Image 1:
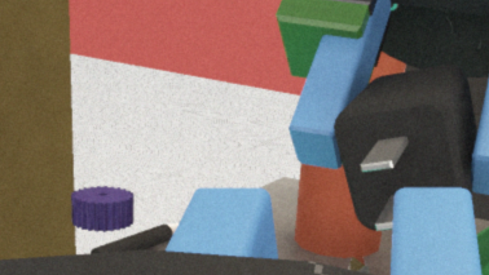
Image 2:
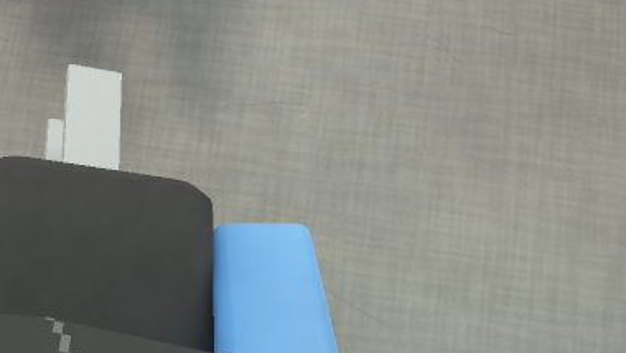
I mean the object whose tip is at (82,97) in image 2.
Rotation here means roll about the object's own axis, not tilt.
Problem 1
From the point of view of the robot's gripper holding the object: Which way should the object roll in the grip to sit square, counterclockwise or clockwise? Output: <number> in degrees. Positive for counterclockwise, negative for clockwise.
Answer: 17.9
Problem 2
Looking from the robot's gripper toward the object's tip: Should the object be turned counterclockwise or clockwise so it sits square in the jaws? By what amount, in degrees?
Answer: 17.9 deg counterclockwise
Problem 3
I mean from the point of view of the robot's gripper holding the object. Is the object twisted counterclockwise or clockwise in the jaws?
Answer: clockwise
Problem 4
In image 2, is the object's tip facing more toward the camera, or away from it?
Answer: away
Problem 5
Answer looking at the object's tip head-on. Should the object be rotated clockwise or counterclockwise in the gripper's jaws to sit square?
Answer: clockwise
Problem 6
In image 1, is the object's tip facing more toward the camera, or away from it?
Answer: toward
